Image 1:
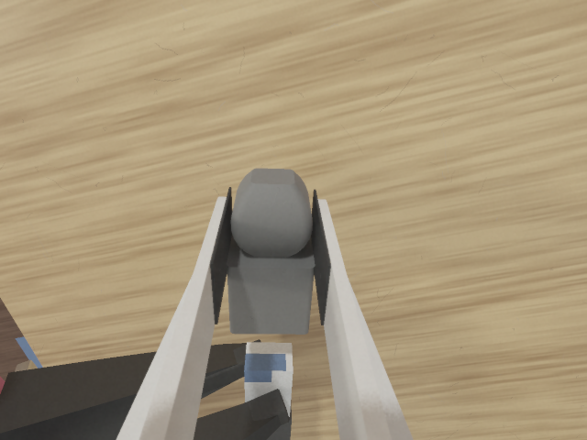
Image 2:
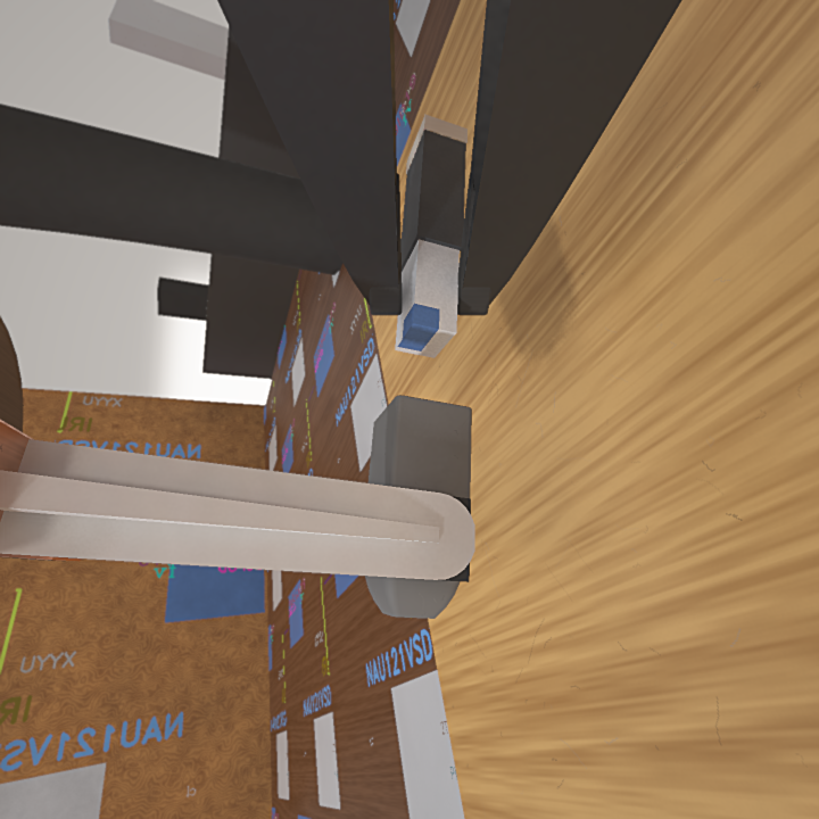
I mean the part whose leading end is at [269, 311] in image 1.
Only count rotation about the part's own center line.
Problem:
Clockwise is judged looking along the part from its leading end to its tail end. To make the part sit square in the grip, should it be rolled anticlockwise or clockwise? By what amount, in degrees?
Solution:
0°
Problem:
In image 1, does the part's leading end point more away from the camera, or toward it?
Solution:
Away
